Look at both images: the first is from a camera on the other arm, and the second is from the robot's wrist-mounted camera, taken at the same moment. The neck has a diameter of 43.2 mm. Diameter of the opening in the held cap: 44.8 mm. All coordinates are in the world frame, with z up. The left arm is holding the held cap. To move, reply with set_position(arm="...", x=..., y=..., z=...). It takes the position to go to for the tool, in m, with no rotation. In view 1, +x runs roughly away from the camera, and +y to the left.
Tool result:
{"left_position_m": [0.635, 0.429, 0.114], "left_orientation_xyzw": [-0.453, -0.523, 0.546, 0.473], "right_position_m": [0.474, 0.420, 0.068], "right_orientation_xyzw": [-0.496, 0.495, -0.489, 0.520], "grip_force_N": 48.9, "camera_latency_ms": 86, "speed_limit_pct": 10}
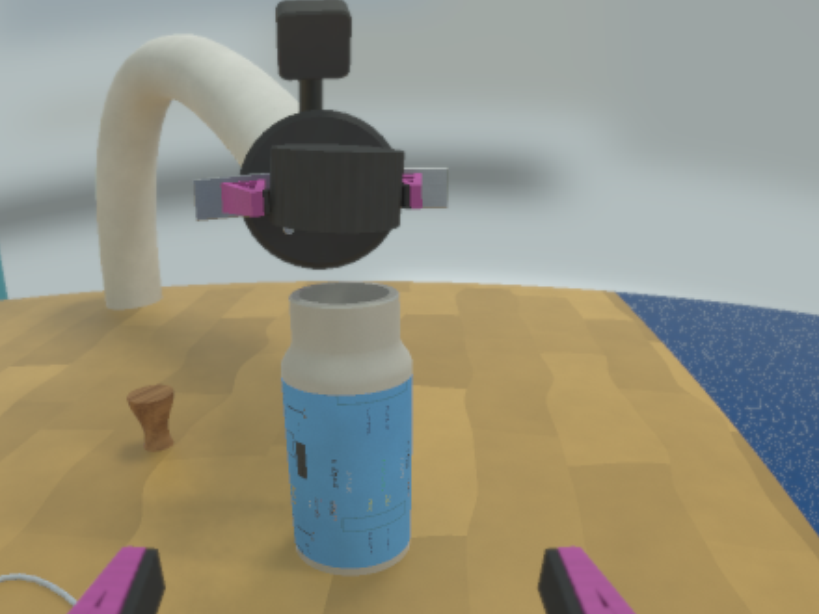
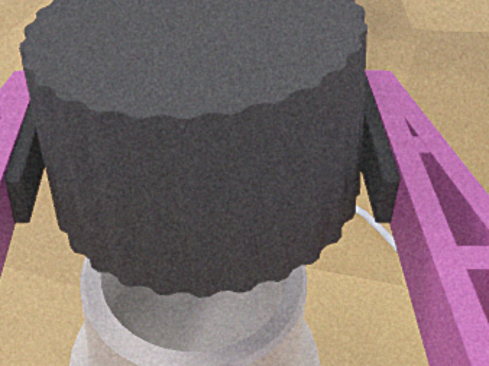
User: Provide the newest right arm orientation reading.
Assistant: [-0.496, 0.495, -0.489, 0.520]
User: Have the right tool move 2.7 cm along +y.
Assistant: set_position(arm="right", x=0.474, y=0.447, z=0.068)
